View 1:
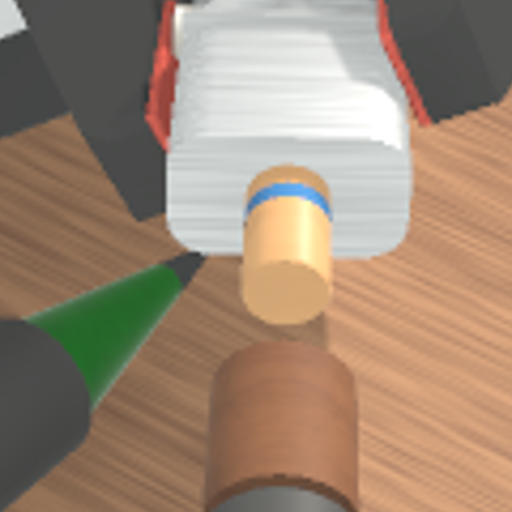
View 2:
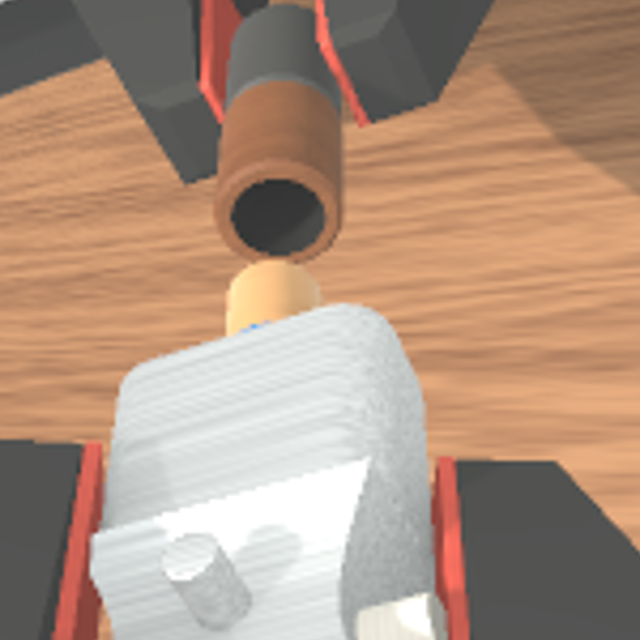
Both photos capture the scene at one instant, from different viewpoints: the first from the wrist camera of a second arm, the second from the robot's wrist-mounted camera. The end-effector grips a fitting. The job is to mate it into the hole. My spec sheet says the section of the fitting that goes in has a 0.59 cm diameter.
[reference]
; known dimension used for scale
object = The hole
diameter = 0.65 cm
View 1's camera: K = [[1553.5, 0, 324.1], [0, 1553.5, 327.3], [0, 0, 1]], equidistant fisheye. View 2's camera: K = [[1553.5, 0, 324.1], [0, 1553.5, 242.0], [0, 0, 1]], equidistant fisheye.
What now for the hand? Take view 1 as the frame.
It's lined up and straight, so slide it straight in.
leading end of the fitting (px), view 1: (286, 293)
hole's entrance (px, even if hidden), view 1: (283, 388)
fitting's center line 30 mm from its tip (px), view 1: (292, 41)
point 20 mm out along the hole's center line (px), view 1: (289, 185)
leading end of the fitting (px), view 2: (275, 295)
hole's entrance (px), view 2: (278, 217)
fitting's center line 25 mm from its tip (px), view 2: (263, 592)
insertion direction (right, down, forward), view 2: [0.00, -0.59, 0.81]
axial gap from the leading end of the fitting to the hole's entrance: 8.6 mm
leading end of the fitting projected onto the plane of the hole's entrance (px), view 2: (278, 217)
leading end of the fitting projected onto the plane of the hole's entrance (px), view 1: (283, 388)
